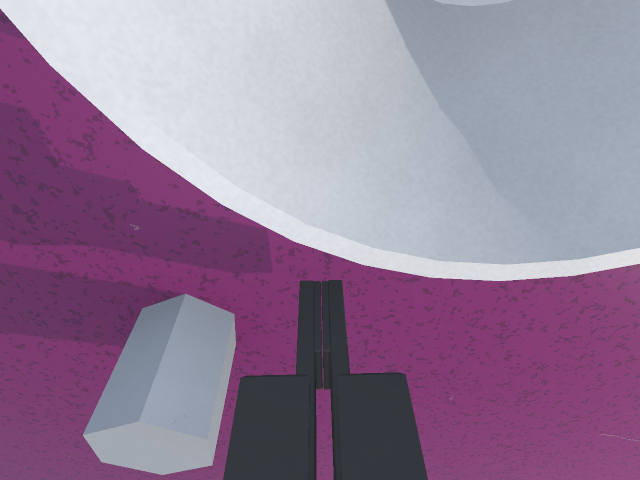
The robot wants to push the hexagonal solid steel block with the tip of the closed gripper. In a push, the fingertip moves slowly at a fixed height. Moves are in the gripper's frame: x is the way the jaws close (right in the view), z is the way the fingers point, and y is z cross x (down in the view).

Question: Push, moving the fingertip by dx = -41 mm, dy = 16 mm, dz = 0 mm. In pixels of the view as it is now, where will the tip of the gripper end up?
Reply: (189, 338)

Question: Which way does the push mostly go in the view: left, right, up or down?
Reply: left

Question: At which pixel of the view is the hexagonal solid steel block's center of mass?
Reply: (174, 380)

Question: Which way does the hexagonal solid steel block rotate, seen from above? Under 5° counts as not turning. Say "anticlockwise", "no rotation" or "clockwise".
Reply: anticlockwise
